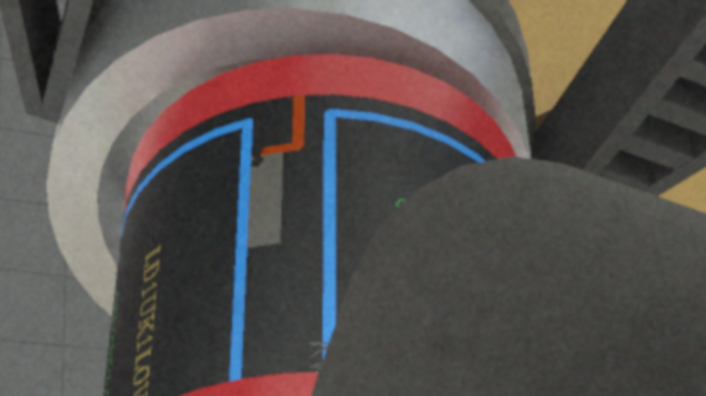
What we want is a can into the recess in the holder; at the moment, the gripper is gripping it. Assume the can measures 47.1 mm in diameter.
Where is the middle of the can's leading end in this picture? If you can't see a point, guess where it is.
(325, 197)
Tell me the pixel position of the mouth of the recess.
(292, 225)
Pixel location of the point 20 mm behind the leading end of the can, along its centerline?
(325, 332)
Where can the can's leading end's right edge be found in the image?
(502, 201)
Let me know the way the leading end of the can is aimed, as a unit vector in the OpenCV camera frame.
[0.00, -0.87, 0.49]
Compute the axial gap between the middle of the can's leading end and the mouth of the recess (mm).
2.7 mm
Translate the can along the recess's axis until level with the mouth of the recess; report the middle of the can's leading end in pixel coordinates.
(325, 182)
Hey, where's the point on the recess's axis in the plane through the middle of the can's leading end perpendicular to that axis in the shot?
(292, 239)
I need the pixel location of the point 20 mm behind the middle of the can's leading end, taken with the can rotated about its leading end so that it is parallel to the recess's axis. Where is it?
(324, 319)
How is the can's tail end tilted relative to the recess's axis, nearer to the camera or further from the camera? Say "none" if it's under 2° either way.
further
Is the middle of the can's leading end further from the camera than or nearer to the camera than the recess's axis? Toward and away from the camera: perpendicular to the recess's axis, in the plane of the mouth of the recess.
nearer
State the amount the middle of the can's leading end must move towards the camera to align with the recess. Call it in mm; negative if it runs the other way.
-7.0
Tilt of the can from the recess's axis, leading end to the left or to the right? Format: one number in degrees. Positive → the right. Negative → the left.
-0.4
